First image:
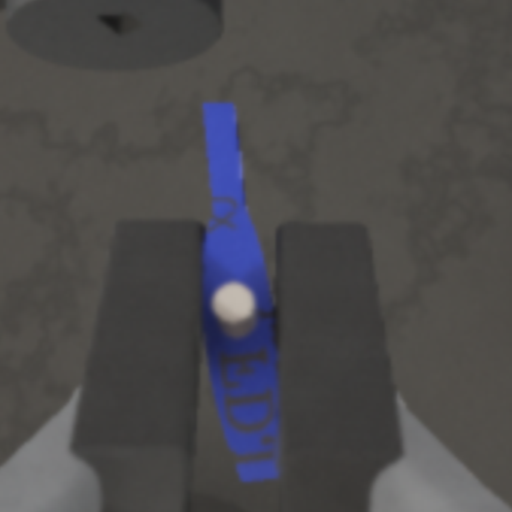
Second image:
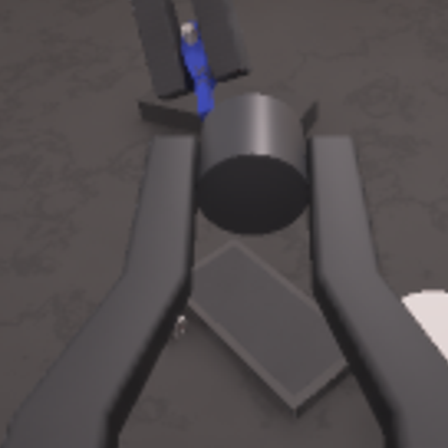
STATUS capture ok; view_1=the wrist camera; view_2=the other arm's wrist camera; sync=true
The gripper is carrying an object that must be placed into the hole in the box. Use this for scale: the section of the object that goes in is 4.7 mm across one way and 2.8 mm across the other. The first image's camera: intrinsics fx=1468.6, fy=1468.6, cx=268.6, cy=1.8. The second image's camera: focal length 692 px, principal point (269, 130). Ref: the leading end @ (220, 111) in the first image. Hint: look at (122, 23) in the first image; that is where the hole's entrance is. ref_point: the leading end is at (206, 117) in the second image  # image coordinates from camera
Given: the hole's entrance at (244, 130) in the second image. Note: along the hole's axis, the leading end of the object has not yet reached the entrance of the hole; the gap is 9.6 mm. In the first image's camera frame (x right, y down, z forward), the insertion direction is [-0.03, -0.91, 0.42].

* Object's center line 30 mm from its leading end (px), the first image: (252, 417)
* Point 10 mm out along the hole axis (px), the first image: (121, 117)
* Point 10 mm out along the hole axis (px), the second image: (245, 102)
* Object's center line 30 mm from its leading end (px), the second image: (198, 38)
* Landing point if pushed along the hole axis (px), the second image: (204, 144)
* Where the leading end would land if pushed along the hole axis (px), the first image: (218, 21)
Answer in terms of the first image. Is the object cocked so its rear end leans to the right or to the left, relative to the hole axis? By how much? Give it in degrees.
Right, 4 degrees
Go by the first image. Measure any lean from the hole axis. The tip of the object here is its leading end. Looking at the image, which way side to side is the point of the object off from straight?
Left
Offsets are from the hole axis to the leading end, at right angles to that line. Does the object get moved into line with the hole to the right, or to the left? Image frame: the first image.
left
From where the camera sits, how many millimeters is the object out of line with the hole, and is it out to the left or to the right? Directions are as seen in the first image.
9.5 mm, to the right
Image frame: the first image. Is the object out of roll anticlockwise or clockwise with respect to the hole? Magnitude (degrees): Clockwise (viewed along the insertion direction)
Unclear from this view: somewhere between 41 degrees clockwise and 11 degrees clockwise. I'd look again from closer, or from another side.
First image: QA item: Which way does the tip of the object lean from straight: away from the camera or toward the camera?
The tip leans 8° away from the camera.
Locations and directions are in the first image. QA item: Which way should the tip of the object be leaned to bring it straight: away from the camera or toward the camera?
The tip should be leaned 8° toward the camera.
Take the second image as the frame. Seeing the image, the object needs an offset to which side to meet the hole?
The right
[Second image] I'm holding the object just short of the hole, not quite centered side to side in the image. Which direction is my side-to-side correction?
Rightward.
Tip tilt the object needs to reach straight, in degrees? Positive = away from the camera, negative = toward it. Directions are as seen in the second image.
-5°
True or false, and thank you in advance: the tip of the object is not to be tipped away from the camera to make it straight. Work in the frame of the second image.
True
